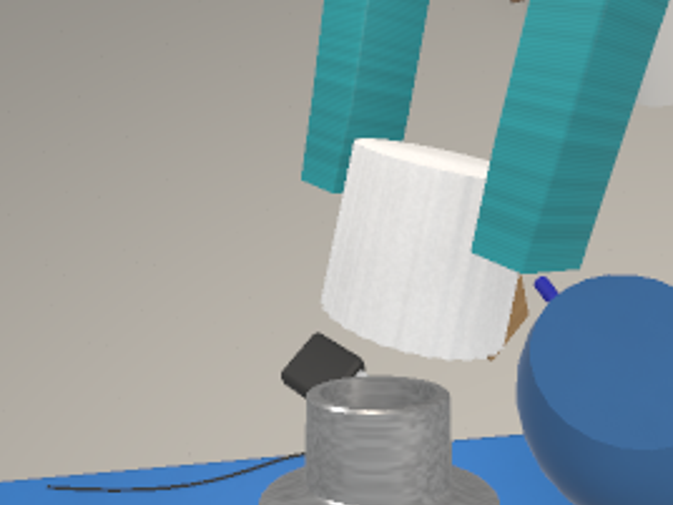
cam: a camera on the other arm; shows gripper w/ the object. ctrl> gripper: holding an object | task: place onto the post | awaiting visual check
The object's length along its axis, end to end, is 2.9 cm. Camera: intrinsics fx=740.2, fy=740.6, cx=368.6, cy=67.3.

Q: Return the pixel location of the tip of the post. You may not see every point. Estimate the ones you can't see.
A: [377, 391]
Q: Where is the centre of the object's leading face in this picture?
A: [411, 318]
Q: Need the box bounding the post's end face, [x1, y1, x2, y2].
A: [309, 375, 446, 410]
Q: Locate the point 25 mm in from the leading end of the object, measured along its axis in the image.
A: [440, 182]
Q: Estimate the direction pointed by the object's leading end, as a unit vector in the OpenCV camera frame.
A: [-0.21, 0.98, 0.01]
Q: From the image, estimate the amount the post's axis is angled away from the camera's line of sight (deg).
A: 77°
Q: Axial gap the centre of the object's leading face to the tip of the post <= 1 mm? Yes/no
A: no
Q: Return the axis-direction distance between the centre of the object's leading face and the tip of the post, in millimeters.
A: 15 mm
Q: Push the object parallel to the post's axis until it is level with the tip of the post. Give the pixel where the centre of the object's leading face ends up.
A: [413, 407]
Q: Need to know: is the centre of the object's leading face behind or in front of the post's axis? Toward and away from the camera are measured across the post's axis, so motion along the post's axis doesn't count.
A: in front
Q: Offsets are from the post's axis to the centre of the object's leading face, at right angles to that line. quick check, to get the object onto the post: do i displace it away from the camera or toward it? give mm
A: away from the camera, 12 mm
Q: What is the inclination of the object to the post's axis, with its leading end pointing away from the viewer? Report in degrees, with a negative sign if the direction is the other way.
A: +11
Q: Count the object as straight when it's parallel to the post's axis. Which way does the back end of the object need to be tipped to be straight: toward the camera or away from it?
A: The back end needs to be tipped away from the camera.
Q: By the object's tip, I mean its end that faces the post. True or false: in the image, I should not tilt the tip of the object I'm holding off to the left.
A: True
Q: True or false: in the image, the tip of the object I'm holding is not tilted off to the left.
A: False
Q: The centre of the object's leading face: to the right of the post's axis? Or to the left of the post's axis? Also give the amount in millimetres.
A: right, 6 mm
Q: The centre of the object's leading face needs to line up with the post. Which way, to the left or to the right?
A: left
